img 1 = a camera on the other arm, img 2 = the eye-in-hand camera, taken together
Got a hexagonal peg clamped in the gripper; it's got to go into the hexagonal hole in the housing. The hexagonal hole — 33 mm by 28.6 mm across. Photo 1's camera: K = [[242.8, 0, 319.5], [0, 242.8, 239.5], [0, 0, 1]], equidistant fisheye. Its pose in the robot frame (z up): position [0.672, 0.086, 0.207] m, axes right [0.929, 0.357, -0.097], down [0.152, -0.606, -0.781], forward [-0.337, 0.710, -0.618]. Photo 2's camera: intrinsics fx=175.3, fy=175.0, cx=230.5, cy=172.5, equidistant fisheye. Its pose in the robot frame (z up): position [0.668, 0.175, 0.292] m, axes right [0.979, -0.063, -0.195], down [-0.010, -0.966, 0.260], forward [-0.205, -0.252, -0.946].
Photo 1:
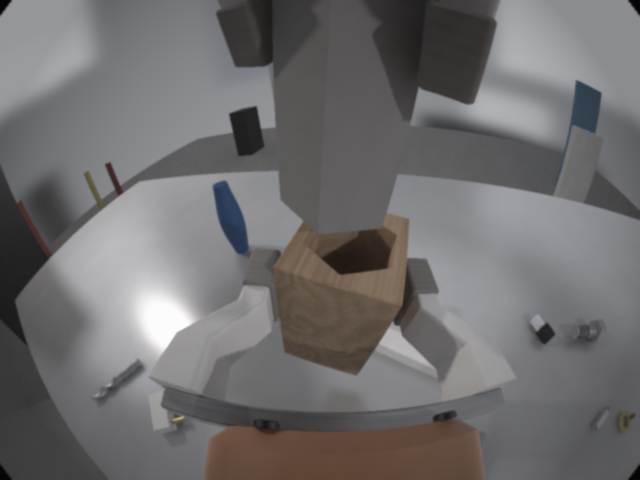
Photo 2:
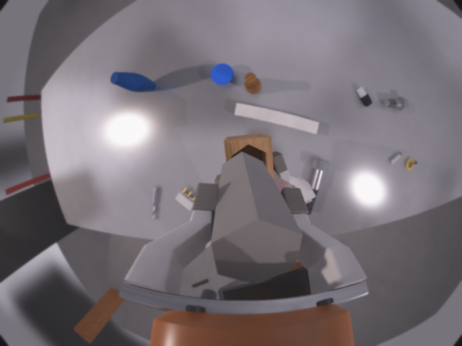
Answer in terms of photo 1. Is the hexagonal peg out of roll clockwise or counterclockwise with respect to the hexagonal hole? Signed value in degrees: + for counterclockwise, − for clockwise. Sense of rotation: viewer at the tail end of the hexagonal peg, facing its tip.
-2
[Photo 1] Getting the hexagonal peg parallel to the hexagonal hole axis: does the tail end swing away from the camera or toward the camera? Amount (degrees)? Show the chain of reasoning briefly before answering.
If it were straight, the hexagonal peg would be seen about 59° from end-on
It's seen about 53° from end-on
Its tail end leans 59 - 53 = 6° toward the camera, so its tip points away from the camera
So: away, 6°
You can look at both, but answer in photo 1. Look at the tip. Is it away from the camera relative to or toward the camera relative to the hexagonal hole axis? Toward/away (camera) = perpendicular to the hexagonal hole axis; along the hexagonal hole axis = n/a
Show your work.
Photo 1: tip at (338,195), hexagonal hole at (353,238)
Photo 2: tip at (243,174), hexagonal hole at (250,164)
Let g be the gap along the axis, d the offset away from photo 1's camera, and s the offset to the right in photo 1
s ≈ -6.5 mm
In photo 1 it looks 11.1 mm out along the axis: 0.76 g + 0.65 d + 0.03 s = 11.1
In photo 2 it looks 4.3 mm out along the axis: 0.22 g - 0.97 d + 0.13 s = 4.3
Solving: g = 16.2 mm, d = -1.6 mm
So: toward
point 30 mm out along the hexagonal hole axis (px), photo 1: (369,152)
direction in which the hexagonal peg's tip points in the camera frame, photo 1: [-0.04, 0.67, 0.74]
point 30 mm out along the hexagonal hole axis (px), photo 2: (253,174)
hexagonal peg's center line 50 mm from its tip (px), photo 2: (250,214)
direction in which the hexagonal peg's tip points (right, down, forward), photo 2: [0.00, -0.35, 0.94]
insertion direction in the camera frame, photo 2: [0.02, -0.25, 0.97]
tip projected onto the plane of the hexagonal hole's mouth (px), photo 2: (242,168)
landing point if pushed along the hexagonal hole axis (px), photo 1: (332,238)
